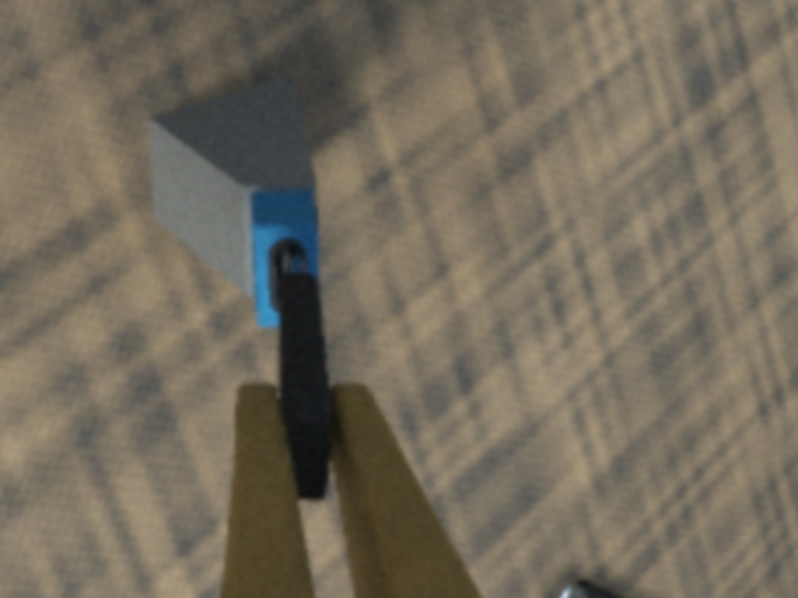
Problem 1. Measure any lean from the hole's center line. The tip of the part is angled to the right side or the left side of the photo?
It is angled to the right side.

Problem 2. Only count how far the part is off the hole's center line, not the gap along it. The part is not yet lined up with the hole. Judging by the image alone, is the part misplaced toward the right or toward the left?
Toward the right

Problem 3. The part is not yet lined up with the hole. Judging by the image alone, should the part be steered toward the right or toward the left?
Toward the left

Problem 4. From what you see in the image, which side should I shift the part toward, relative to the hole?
The left

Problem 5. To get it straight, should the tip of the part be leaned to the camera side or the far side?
Lean it 7° to the camera side.
